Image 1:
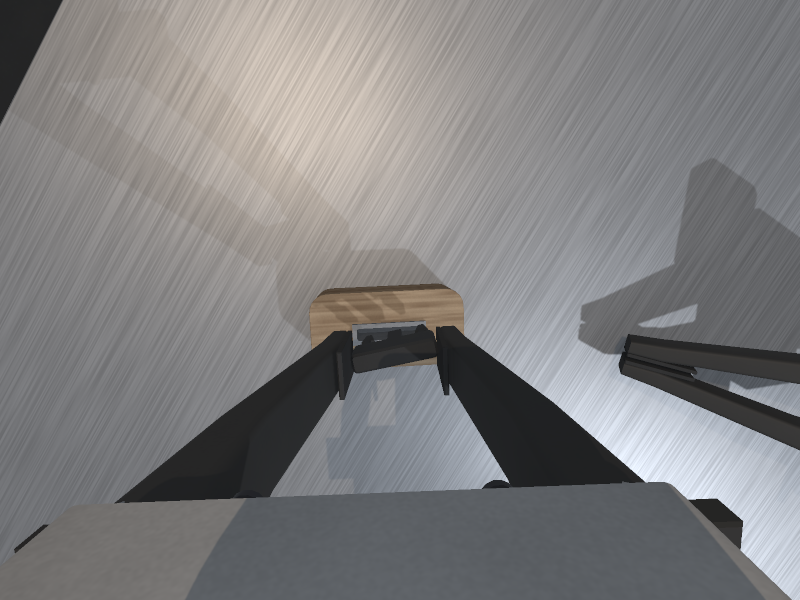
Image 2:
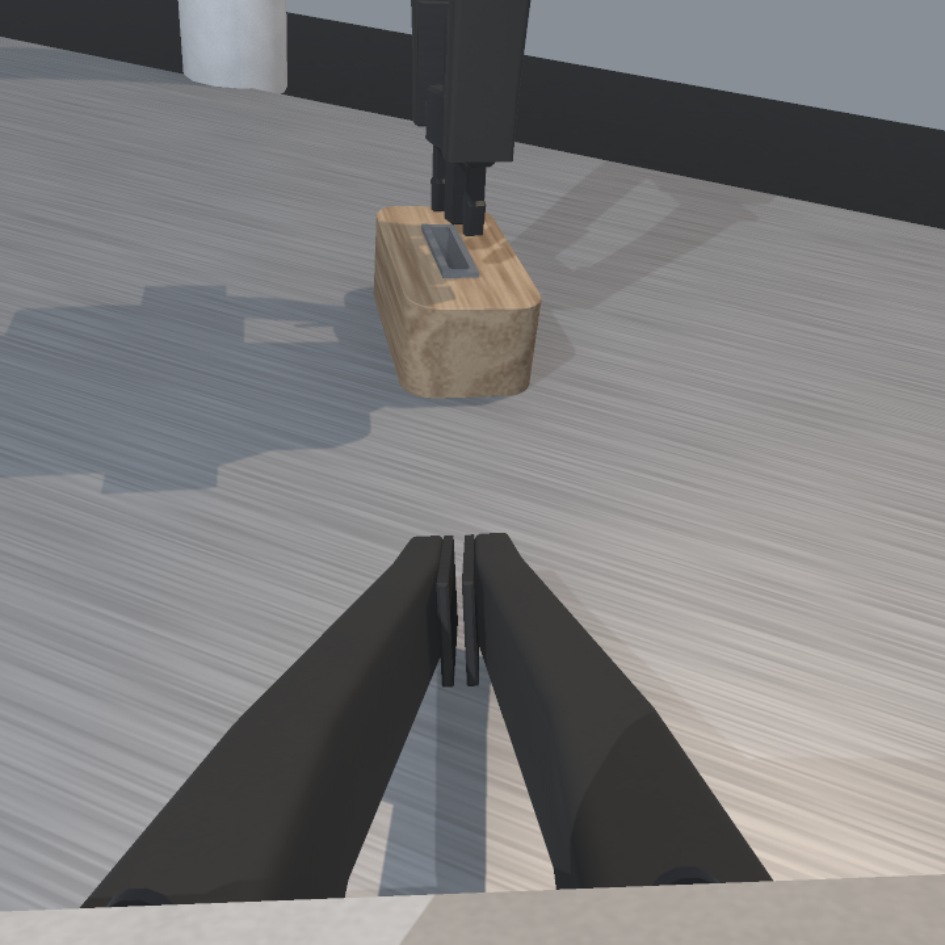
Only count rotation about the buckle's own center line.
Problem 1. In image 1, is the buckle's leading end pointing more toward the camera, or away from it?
away
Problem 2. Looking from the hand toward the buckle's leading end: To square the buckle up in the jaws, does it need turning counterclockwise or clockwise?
clockwise
